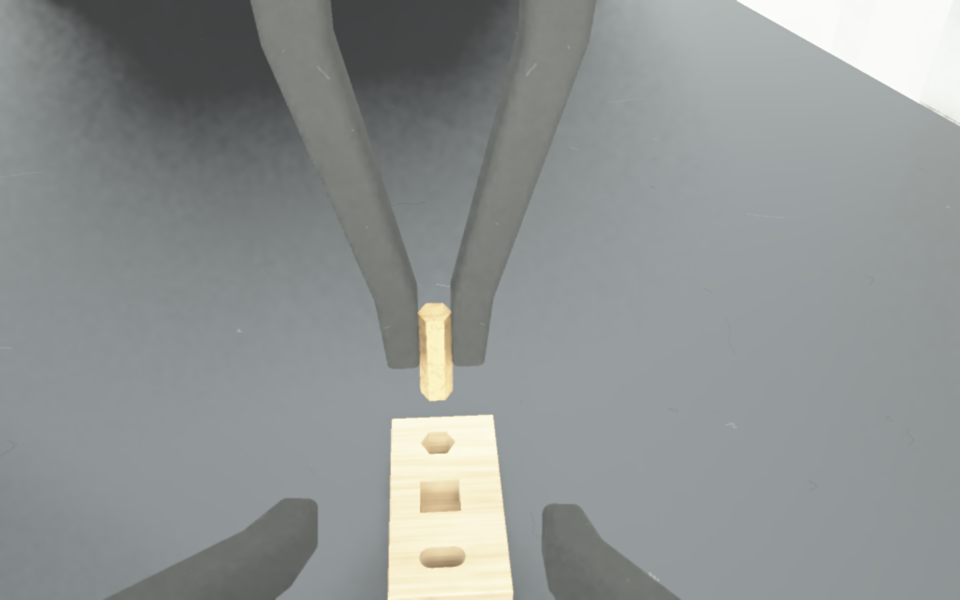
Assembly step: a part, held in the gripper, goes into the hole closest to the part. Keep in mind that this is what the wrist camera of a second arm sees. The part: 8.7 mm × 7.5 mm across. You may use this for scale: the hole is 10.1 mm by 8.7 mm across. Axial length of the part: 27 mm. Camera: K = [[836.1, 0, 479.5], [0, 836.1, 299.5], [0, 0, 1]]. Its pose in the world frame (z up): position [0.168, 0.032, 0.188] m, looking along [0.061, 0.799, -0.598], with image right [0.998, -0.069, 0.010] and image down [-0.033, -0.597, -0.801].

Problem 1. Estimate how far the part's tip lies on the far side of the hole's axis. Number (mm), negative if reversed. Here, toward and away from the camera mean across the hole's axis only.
1.3

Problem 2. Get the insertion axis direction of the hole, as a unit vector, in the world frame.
[0.00, 0.00, -1.00]

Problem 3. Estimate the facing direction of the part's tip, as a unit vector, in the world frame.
[0.00, 0.00, -1.00]

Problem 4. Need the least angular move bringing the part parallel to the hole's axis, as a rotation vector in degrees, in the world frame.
[0, 0, 0]

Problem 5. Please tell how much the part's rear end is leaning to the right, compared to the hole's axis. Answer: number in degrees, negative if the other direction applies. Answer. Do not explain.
0.0

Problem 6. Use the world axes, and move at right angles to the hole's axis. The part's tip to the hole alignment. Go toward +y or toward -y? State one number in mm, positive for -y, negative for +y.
1.3

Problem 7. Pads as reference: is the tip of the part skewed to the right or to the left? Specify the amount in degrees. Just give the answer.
0.0°
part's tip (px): (436, 390)
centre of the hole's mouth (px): (438, 442)
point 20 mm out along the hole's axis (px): (436, 390)
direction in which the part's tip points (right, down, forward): [-0.01, 0.80, 0.60]
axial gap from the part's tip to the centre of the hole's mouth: 18.9 mm
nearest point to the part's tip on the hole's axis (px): (436, 393)
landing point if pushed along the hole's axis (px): (438, 439)
